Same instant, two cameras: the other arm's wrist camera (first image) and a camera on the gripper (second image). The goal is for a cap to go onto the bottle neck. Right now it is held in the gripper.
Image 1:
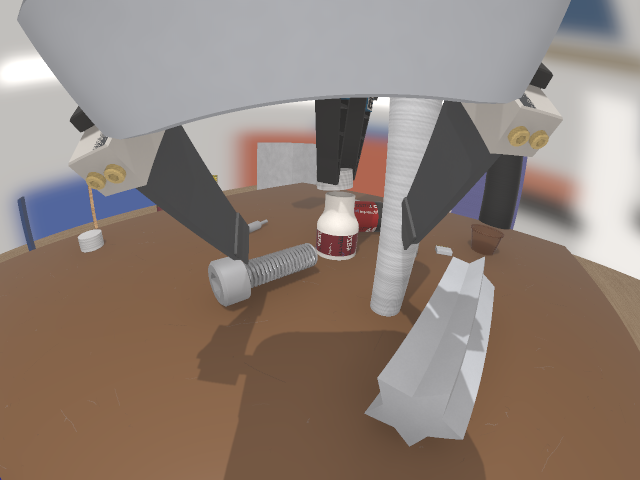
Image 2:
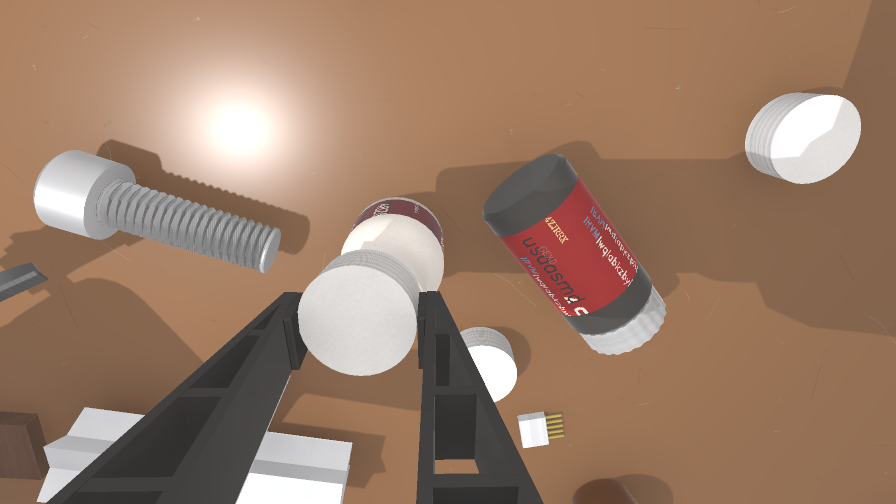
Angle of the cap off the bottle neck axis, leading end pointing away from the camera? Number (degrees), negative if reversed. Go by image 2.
5
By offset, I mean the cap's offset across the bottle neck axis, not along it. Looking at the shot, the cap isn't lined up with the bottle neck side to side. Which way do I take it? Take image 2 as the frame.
Right
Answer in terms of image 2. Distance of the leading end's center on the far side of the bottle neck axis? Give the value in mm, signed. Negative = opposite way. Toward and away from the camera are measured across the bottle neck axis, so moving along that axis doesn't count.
-3.5
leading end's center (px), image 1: (334, 187)
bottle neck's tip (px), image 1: (340, 194)
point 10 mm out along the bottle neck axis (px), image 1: (341, 183)
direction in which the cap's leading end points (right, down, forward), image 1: [0.05, 0.93, 0.37]
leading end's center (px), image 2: (368, 300)
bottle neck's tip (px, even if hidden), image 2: (383, 304)
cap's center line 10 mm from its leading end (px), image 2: (361, 313)
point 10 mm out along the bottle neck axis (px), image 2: (379, 319)
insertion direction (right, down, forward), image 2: [-0.02, -0.38, 0.93]
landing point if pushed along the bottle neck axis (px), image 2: (371, 291)
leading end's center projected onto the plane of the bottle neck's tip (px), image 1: (334, 193)
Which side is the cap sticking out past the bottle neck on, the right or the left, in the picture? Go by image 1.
left
